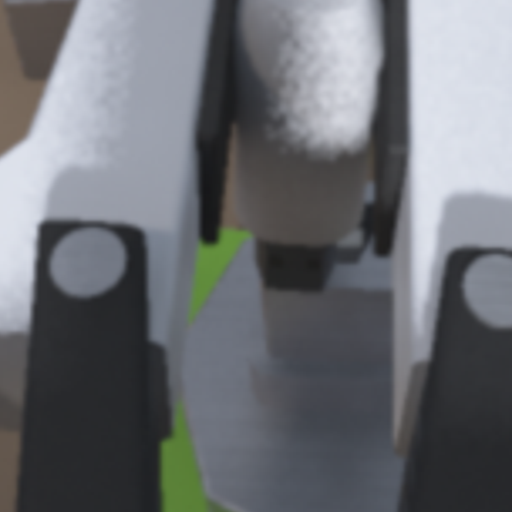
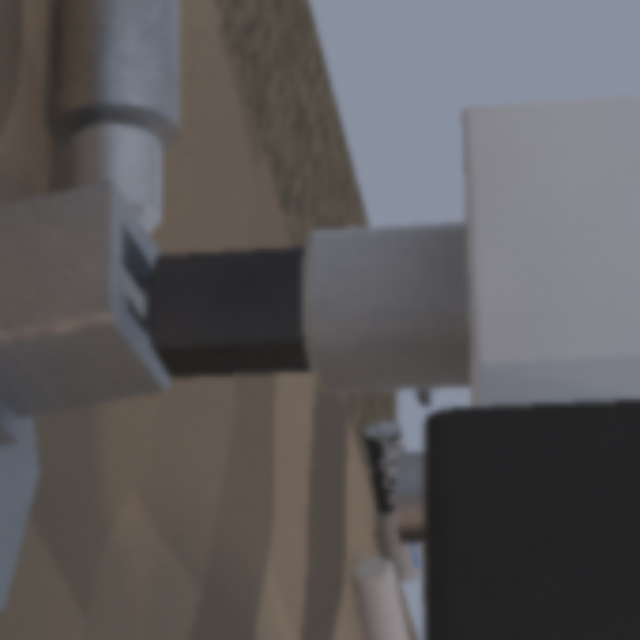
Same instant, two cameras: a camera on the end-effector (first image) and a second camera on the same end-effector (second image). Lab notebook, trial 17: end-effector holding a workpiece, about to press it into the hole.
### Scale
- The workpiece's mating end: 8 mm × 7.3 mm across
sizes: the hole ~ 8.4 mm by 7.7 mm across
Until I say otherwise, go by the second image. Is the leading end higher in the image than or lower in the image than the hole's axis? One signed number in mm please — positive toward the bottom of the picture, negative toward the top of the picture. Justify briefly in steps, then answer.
Leading end at (162, 320), hole at (140, 287)
Gap along the axis ≈ 2.9 mm
Pushed straight in, it lands at (127, 327)
Its miss has a component of 37.3 px toward the bottom of the picture
Scale that way ≈ 12.42 px/mm
Offset = 37.3 / 12.42 = 3.0 mm
Answer: 3.0
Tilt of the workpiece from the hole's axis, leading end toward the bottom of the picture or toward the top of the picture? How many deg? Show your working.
Leading end at (162, 320)
20 mm back along its center line: (417, 307)
If it were straight, that would be at (412, 272)
The difference has a component of 35.8 px toward the bottom of the picture
At about 13.05 px/mm, that's 35.8 / 13.05 = 2.7 mm
Its rear end leans asin(2.7 / 20) = 8° that way, so its leading end points toward the top of the picture
Answer: Up, 8°
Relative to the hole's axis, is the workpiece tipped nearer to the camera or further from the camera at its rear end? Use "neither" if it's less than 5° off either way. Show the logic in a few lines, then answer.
If it were straight, the workpiece would be seen about 74° from end-on
It's seen about 75° from end-on
Its rear end leans 75 - 74 = 1° further from the camera, so its leading end points nearer to the camera
Answer: neither
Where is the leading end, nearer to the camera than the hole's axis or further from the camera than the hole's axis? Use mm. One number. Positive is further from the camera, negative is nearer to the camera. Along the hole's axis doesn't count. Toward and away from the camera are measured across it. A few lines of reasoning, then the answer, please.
The second image: leading end at (162, 320), hole at (140, 287)
The first image: leading end at (295, 258), hole at (331, 231)
Let g be the gap along the axis, d the offset away from the second image's camera, and s the offset downward in the second image
s ≈ 3.0 mm
In the second image it looks 1.2 mm out along the axis: 0.96 g + 0.28 d = 1.2
In the first image it looks -3.7 mm across the axis (right is positive): 0.89 d + 0.45 s = -3.7
Solving: g = 2.9 mm, d = -5.7 mm
Answer: -5.7
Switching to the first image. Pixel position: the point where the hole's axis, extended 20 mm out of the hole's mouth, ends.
(325, 99)
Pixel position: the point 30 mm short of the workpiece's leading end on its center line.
(306, 73)
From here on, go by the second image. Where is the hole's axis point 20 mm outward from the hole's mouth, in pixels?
(375, 240)
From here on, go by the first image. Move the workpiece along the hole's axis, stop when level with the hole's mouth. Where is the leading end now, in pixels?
(296, 276)
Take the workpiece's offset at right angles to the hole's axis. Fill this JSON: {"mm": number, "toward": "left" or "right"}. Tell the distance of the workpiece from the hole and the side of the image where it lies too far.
{"mm": 3.8, "toward": "left"}
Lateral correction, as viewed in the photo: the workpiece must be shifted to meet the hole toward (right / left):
Right
